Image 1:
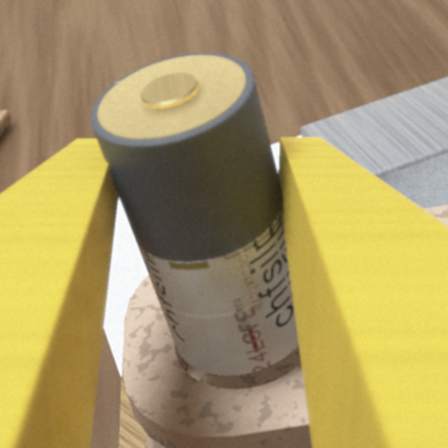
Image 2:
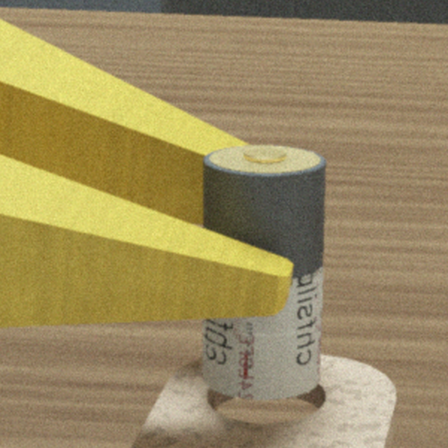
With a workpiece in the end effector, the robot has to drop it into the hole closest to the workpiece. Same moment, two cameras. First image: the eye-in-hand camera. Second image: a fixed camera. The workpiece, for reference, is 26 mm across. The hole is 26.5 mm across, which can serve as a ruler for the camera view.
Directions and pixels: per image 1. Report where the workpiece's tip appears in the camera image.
(242, 322)

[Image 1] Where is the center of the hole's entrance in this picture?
(243, 334)

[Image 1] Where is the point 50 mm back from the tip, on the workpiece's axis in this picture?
(170, 94)

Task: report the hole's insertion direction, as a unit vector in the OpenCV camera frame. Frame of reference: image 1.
[0.16, 0.81, 0.56]

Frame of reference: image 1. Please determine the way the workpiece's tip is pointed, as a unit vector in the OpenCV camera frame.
[0.24, 0.79, 0.56]

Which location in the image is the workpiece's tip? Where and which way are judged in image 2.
(261, 378)

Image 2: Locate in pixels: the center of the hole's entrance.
(266, 395)

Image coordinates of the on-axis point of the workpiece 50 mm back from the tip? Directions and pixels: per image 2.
(265, 158)

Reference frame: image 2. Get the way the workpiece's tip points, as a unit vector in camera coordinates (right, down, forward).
[-0.03, 0.96, 0.28]

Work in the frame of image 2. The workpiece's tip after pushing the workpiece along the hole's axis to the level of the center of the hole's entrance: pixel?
(261, 395)

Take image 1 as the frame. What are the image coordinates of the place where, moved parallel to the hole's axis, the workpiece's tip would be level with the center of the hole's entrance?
(245, 338)

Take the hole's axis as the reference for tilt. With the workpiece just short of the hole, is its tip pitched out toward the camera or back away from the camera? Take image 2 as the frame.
Out toward the camera

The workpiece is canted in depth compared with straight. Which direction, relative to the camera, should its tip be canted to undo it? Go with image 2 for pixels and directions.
Away from the camera

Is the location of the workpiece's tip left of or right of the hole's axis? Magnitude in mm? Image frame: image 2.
left, 1.1 mm

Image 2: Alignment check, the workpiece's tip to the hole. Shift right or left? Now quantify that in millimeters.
right, 1.1 mm
